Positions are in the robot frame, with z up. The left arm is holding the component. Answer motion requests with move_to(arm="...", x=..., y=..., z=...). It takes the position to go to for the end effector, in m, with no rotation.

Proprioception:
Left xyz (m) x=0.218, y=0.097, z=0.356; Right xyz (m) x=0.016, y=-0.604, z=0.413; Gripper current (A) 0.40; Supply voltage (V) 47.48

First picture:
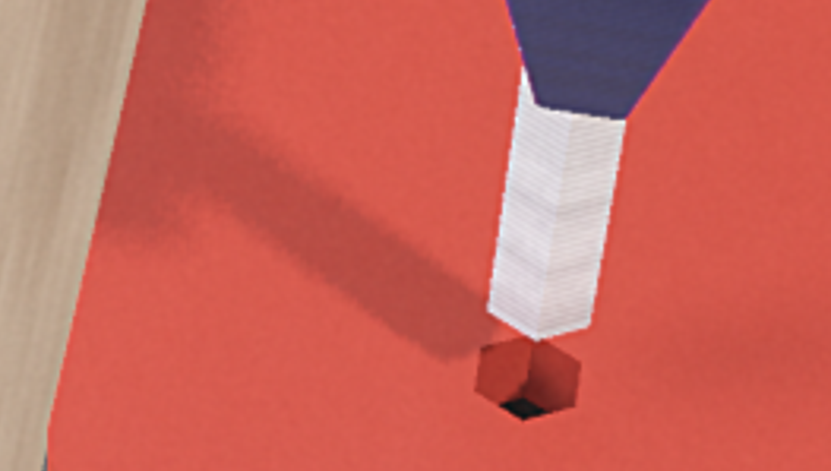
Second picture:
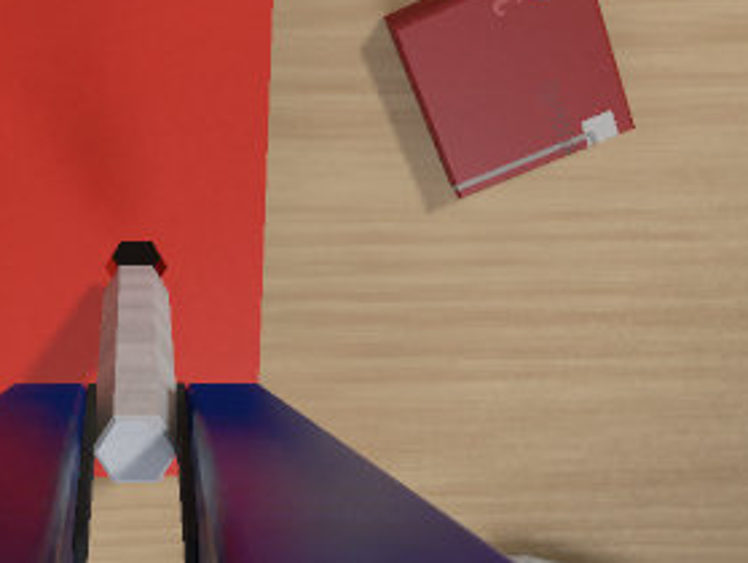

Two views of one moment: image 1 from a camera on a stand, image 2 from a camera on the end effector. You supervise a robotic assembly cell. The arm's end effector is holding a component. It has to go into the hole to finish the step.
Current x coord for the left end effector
0.218 m
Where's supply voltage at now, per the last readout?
47.48 V
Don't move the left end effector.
move_to(arm="left", x=0.218, y=0.097, z=0.356)
